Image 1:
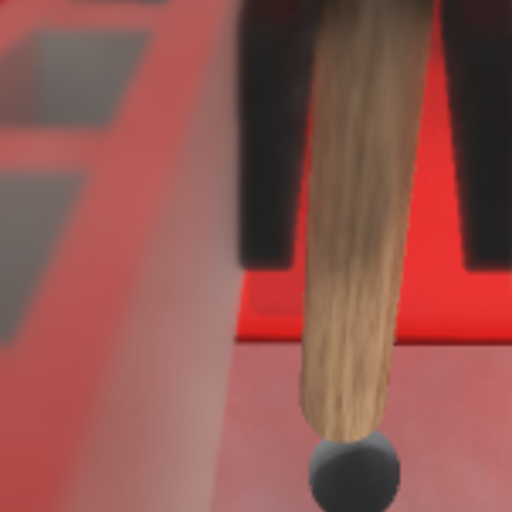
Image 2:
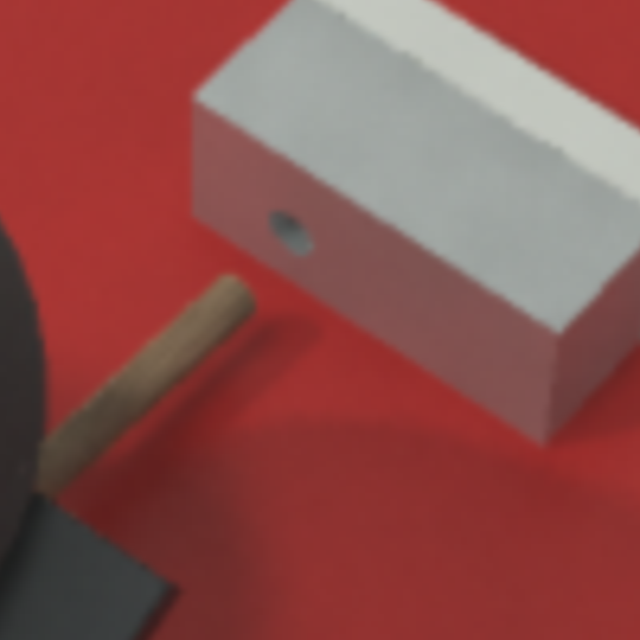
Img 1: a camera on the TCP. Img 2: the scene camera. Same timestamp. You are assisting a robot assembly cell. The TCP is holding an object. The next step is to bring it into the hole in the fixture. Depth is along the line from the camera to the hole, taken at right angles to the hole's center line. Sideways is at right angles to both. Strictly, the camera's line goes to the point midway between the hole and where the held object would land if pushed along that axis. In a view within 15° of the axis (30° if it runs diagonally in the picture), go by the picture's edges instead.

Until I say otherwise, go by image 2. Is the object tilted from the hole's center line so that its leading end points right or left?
right

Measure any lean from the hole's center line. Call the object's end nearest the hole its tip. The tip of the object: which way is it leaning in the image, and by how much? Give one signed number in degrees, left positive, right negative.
-3°

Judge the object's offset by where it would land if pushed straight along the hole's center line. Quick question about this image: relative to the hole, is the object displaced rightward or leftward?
It's displaced rightward.
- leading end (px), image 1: [343, 396]
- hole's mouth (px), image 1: [354, 472]
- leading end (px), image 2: [238, 294]
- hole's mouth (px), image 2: [290, 233]
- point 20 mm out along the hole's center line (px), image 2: [206, 319]
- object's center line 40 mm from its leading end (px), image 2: [55, 464]
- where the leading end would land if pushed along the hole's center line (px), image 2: [295, 237]
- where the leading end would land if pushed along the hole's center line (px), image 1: [345, 469]

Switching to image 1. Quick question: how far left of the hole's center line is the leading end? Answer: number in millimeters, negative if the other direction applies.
0.8
